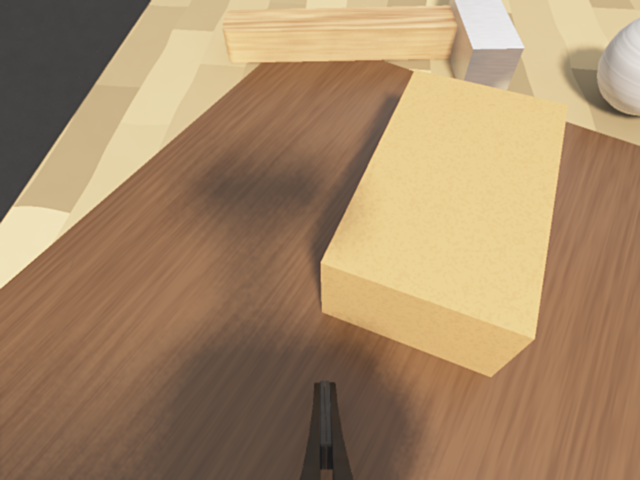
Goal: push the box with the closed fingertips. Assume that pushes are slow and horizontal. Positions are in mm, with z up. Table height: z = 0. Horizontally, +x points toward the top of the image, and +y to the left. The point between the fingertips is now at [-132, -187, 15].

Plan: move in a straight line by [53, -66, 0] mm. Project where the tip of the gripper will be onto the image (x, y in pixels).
[472, 267]

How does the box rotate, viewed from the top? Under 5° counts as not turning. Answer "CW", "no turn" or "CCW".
CCW

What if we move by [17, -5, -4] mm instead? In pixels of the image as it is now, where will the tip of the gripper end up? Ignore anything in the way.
[338, 351]

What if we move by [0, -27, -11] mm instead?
[392, 397]

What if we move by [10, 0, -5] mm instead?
[324, 368]

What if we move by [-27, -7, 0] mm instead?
[345, 473]

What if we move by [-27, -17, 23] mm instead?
[381, 463]

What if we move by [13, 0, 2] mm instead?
[324, 353]
